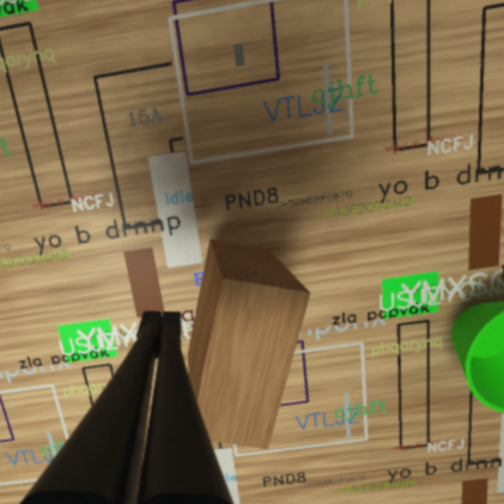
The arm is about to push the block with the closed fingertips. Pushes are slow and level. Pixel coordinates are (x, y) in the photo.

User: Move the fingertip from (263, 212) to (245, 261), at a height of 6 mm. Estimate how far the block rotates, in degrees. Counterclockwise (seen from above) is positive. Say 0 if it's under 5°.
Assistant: 0
